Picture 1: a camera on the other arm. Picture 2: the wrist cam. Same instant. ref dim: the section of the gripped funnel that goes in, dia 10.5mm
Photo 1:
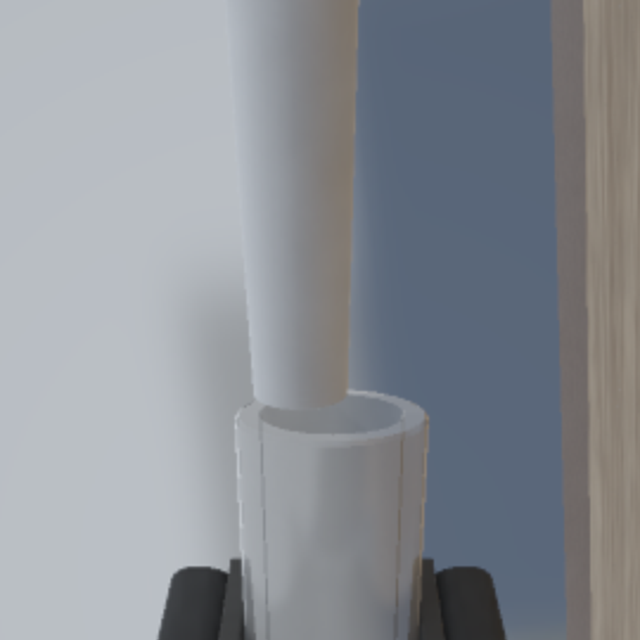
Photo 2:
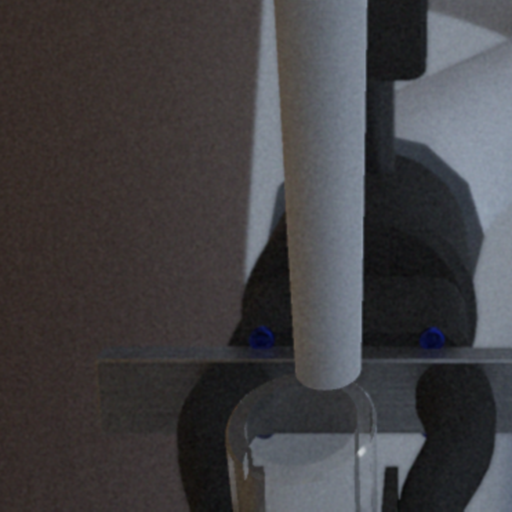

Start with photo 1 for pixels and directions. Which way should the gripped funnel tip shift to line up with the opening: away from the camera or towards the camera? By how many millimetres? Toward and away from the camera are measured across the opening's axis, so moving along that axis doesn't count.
Away, 5.3 mm

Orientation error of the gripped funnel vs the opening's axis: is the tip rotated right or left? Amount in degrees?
0°

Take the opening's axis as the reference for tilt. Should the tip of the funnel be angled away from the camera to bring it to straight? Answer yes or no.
no

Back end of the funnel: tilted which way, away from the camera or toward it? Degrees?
Toward the camera, 6°
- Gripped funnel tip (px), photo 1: (300, 392)
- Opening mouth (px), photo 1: (331, 412)
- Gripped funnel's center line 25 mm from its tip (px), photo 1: (293, 74)
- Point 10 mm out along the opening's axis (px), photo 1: (331, 306)
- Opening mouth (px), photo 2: (302, 420)
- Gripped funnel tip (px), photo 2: (328, 369)
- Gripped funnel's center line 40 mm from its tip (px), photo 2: (322, 73)
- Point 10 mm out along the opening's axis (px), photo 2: (298, 357)
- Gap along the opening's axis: 3.4 mm
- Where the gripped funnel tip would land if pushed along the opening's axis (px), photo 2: (329, 390)
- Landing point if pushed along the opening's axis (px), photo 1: (301, 429)
